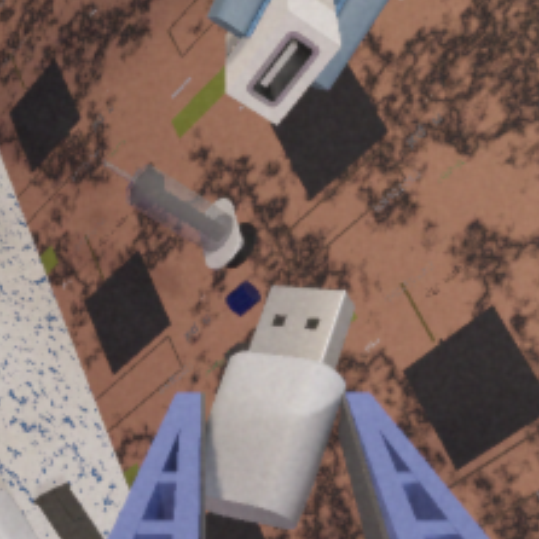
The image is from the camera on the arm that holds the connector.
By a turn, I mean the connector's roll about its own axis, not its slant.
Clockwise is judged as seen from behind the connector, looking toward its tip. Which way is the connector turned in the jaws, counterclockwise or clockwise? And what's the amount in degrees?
28.2° counterclockwise
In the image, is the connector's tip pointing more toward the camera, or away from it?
Away
